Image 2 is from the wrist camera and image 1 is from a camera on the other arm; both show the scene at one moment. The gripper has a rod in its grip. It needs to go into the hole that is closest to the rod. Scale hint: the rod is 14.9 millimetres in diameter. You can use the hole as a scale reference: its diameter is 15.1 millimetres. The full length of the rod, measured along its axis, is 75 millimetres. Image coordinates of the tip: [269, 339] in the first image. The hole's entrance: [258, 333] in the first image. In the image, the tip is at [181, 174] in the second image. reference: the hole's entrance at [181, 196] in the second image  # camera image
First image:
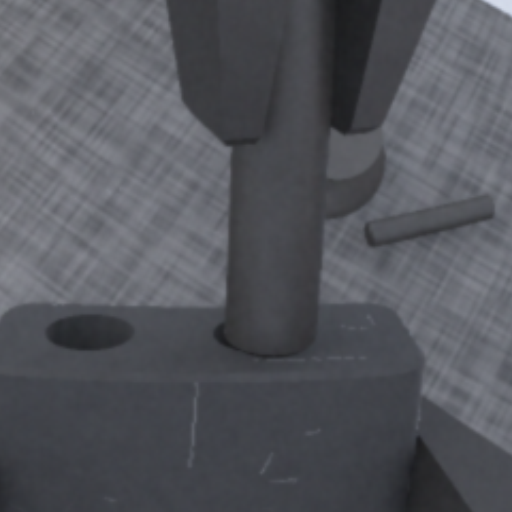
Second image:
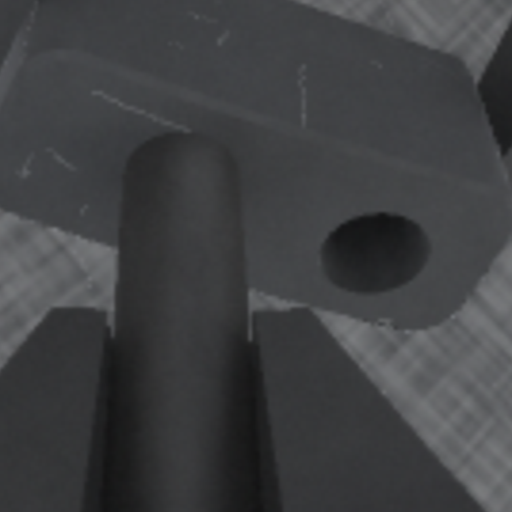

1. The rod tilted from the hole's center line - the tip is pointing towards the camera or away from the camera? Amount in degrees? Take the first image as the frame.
away, 3 deg
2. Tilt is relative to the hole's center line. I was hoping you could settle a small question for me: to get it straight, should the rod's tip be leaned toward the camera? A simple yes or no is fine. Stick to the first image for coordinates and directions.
Yes
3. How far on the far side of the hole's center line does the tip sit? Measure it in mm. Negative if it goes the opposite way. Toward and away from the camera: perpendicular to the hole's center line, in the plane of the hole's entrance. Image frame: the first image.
-4
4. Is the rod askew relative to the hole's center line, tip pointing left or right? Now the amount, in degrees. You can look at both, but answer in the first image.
left, 2 deg
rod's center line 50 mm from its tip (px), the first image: [284, 35]
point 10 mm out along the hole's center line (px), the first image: [259, 279]
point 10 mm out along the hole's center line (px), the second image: [181, 244]
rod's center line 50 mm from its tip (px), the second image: [181, 448]
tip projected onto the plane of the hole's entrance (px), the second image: [181, 172]
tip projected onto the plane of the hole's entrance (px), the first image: [269, 342]
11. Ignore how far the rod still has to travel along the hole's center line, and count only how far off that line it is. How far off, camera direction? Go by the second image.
4 mm too close to the camera.
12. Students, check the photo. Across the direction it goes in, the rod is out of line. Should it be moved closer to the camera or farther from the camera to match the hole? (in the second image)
Farther
